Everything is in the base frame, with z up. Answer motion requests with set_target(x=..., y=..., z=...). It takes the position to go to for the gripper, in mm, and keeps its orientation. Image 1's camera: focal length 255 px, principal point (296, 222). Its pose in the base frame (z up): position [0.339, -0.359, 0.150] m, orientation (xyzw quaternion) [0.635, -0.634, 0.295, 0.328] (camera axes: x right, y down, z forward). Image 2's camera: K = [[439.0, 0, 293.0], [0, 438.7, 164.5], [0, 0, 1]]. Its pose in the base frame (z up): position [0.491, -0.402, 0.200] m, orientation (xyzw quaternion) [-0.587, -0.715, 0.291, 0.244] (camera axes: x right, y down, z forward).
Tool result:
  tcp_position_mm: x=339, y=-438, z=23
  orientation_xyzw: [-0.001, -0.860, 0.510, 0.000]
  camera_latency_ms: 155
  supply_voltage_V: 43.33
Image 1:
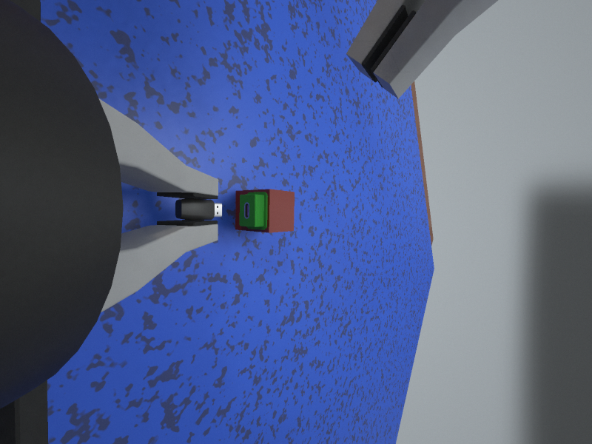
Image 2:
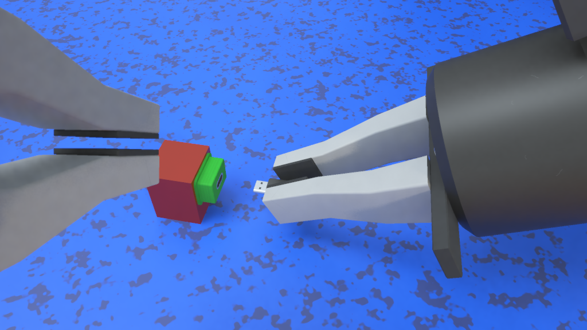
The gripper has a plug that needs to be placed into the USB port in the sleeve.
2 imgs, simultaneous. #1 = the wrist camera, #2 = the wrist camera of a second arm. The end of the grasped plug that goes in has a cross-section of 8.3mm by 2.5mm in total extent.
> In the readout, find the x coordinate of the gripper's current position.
339
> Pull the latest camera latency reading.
155 ms
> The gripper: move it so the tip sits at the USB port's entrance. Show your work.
Now at x=339, y=-438, z=23
Move by x=0, y=-20, z=0
x: 339 + 0 = 339
y: -438 - 20 = -458
z: 23 + 0 = 23
So: set_target(x=339, y=-458, z=23)
